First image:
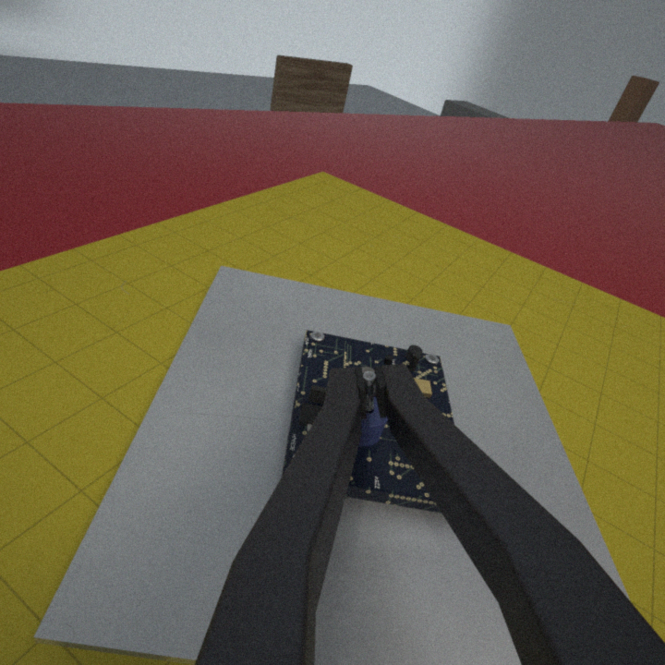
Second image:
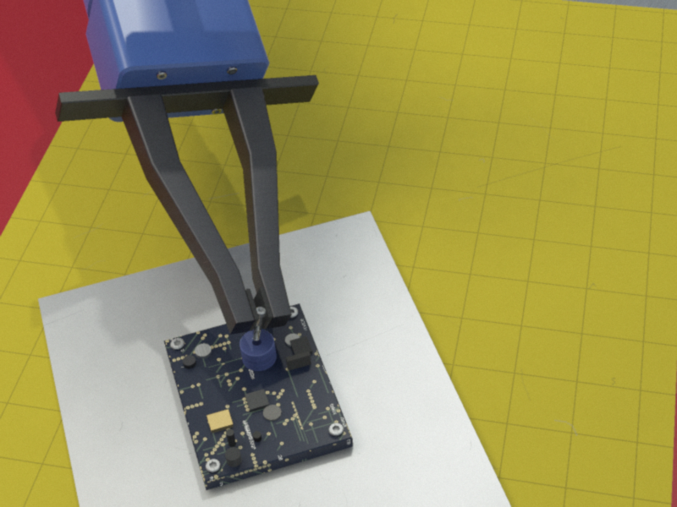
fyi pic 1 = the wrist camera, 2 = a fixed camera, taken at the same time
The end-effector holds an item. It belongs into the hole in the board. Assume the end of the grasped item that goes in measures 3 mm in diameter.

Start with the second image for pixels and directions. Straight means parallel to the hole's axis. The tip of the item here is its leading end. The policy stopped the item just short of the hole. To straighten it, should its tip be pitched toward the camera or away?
Its tip should be pitched away from the camera.

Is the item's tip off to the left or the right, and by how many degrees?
The left, 14°
